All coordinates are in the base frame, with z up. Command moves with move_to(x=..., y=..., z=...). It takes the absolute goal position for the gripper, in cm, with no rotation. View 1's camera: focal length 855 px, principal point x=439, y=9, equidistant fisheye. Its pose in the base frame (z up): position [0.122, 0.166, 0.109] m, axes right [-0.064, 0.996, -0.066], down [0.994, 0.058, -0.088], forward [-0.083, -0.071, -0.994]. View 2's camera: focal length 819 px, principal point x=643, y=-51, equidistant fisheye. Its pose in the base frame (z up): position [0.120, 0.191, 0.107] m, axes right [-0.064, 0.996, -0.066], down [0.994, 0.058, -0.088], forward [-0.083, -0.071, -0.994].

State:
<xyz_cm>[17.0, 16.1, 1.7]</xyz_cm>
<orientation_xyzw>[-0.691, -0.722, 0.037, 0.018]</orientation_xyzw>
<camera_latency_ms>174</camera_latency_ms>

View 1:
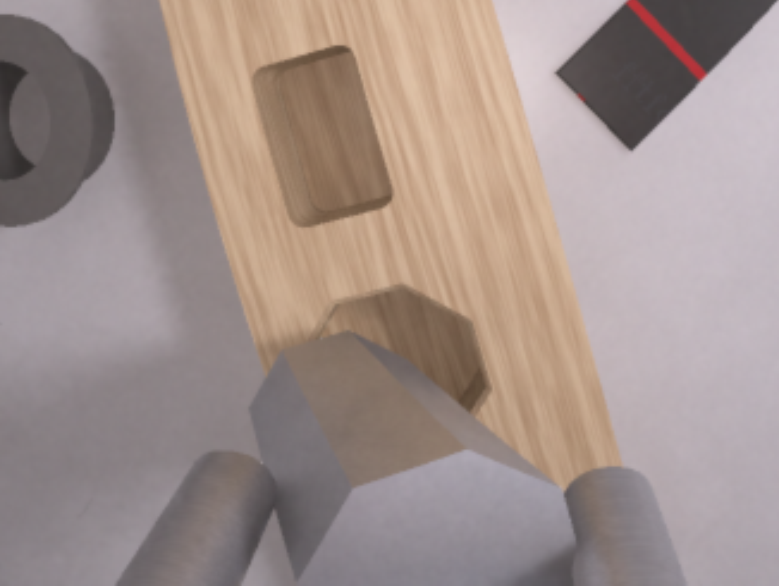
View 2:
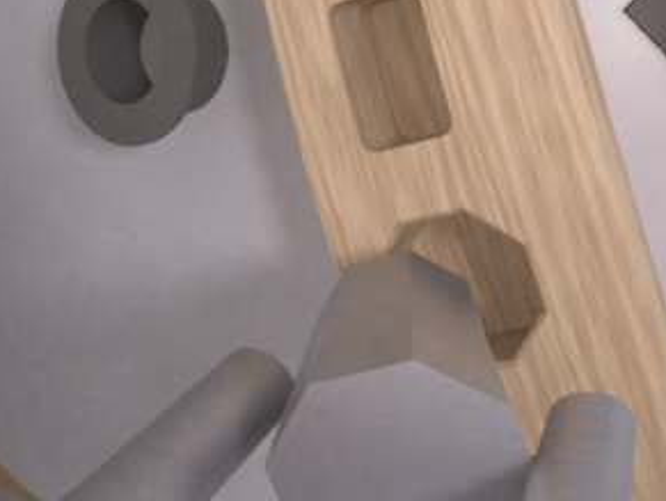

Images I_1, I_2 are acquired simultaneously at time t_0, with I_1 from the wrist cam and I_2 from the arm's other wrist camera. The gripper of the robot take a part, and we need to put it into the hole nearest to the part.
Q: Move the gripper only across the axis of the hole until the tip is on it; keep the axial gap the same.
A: move_to(x=16.5, y=16.9, z=1.7)

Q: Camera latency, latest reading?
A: 174 ms
